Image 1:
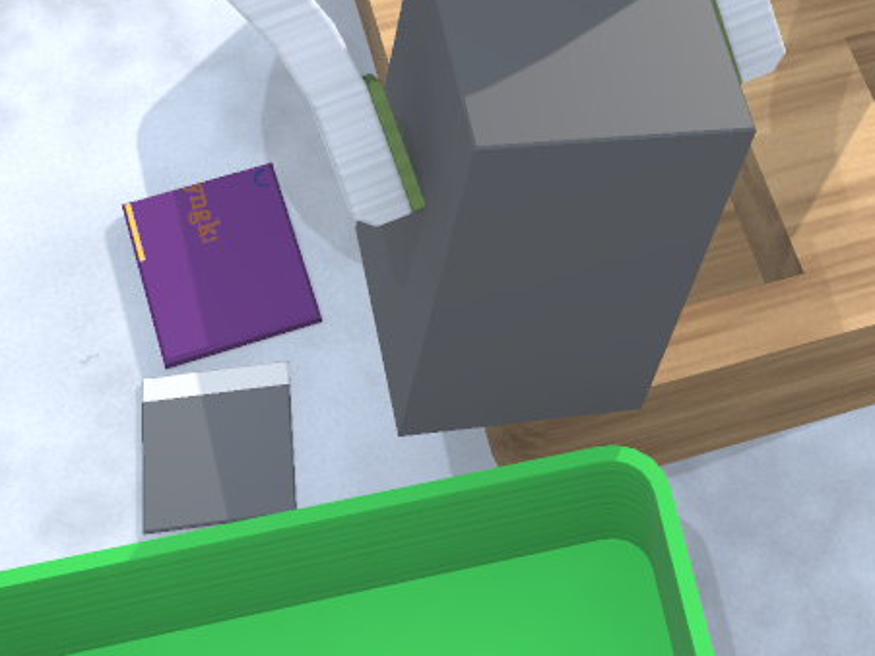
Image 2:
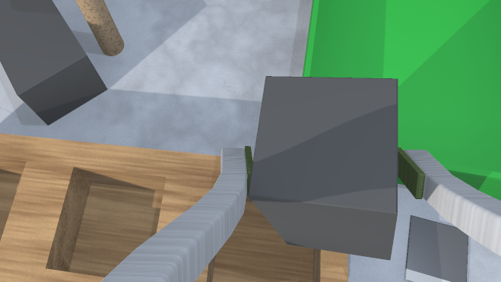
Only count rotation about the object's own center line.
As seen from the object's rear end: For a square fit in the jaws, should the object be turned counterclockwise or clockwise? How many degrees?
10° counterclockwise
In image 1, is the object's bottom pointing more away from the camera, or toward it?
Away
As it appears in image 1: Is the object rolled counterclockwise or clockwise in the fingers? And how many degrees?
10° clockwise
